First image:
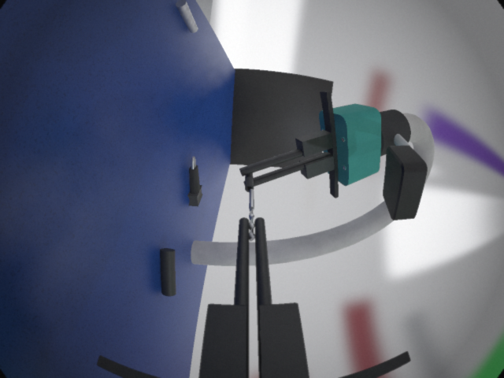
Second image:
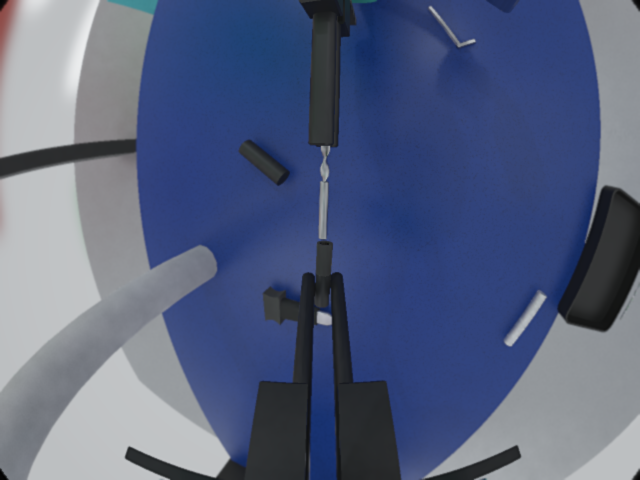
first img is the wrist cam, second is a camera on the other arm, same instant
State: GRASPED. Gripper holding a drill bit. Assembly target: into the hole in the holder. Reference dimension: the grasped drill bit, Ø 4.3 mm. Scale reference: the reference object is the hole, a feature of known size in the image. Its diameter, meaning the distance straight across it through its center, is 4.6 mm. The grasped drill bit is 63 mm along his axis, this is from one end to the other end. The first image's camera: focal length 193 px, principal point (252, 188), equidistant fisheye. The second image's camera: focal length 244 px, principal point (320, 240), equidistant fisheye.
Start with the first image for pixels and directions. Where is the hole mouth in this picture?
(249, 188)
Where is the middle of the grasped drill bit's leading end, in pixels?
(251, 190)
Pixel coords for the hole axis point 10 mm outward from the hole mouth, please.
(249, 193)
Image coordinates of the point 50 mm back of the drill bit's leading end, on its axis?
(251, 226)
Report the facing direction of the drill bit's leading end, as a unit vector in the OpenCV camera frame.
[-0.01, -0.49, 0.87]
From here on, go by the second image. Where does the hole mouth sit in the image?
(324, 243)
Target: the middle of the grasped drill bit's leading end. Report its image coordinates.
(322, 238)
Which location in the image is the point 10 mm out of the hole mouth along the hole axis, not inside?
(325, 224)
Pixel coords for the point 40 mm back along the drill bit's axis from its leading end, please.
(325, 156)
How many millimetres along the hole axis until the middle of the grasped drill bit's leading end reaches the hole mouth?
3.0 mm
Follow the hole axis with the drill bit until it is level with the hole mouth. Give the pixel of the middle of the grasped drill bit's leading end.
(322, 244)
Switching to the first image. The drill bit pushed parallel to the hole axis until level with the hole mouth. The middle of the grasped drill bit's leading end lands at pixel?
(251, 189)
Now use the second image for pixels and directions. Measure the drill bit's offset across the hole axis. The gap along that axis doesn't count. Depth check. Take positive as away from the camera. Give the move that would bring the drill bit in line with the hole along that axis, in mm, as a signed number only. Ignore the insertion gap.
+1.7
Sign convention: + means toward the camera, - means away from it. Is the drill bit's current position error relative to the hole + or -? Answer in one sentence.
The error is +.
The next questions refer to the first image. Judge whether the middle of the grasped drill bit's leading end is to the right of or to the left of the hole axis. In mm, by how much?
Right, 1.9 mm
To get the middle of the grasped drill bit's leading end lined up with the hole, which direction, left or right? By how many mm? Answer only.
Left, 1.9 mm
